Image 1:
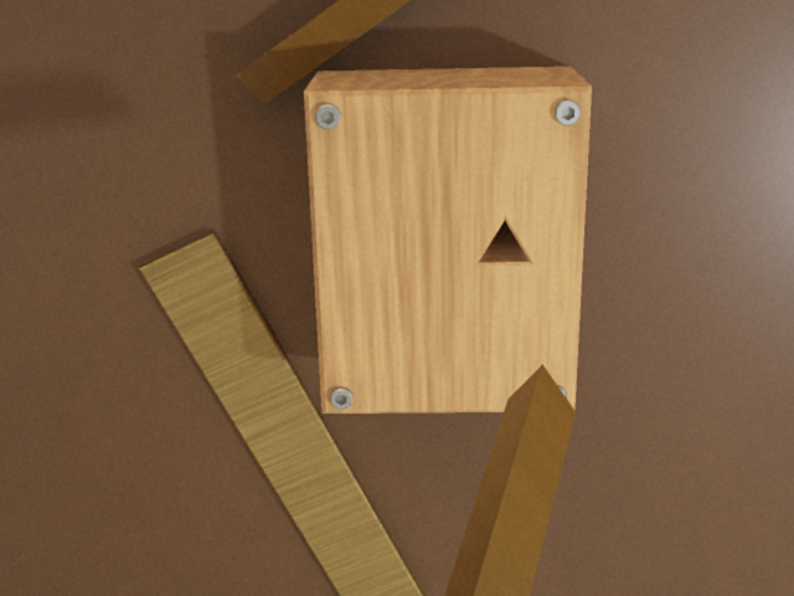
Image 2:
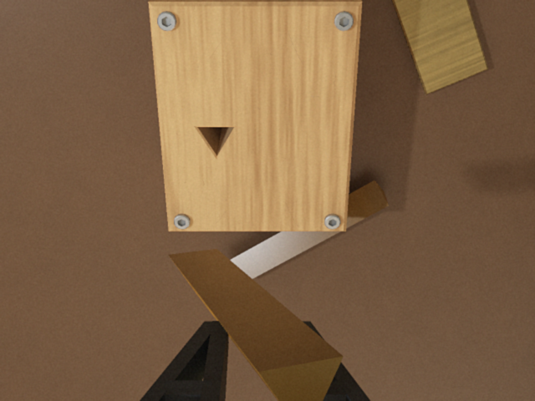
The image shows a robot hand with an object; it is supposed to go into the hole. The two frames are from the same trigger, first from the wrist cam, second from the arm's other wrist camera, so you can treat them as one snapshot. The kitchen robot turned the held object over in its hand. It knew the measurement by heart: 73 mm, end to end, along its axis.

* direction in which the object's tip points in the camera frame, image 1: [0.31, -0.65, 0.69]
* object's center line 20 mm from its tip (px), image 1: [514, 486]
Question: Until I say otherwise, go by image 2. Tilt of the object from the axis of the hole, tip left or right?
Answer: left
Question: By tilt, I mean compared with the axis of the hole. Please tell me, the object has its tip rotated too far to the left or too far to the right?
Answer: Too far to the left.
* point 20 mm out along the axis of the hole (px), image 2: [211, 163]
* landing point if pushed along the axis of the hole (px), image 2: [216, 137]
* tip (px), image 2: [193, 265]
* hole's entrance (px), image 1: [504, 249]
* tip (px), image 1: [541, 391]
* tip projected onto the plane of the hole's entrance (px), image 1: [504, 249]
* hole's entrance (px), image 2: [216, 137]
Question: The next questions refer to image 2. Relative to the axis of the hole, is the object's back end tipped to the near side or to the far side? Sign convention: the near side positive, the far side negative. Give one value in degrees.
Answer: +25
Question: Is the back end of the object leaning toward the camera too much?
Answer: Yes
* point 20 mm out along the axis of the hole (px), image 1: [511, 277]
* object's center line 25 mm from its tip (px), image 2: [218, 292]
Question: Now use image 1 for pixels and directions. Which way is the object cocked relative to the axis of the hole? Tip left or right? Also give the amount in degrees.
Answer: 23 deg right
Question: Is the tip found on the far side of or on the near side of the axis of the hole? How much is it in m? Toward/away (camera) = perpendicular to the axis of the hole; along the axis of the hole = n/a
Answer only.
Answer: 0.0000 m
